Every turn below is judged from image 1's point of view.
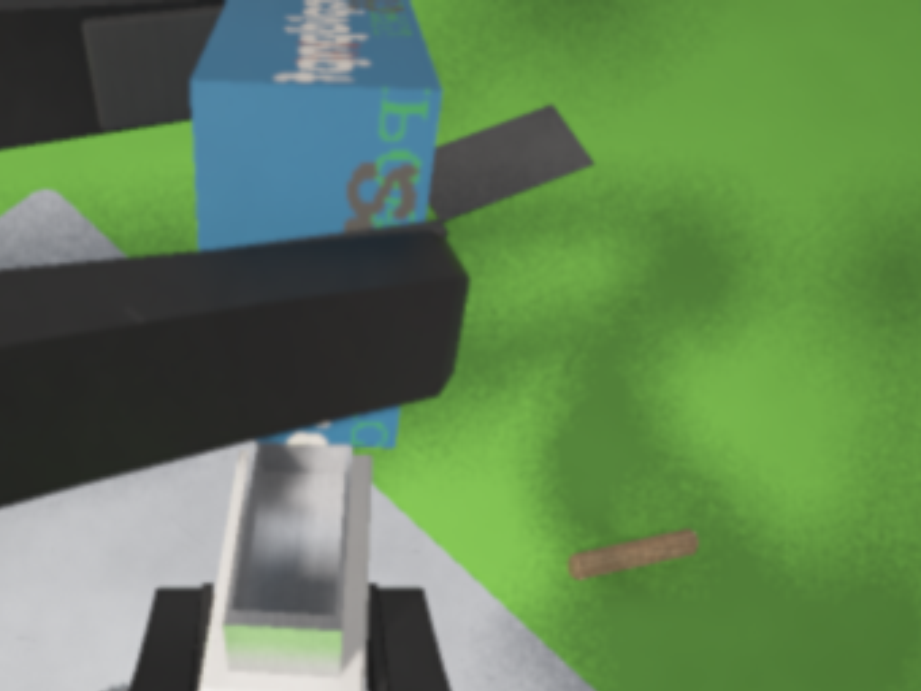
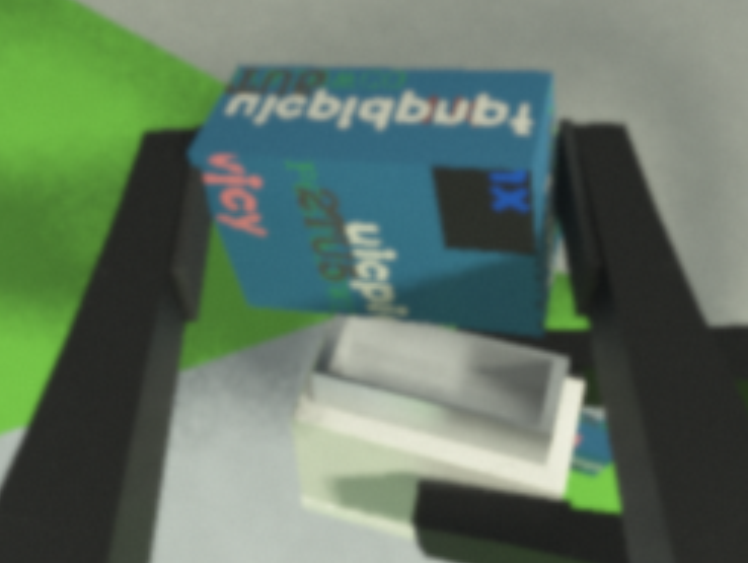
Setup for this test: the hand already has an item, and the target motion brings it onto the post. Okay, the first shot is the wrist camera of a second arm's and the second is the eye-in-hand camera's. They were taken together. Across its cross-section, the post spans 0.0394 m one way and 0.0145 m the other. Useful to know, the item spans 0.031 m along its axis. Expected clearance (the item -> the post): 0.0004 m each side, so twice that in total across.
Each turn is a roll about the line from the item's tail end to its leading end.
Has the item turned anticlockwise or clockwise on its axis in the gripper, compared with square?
clockwise
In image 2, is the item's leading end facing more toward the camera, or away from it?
away
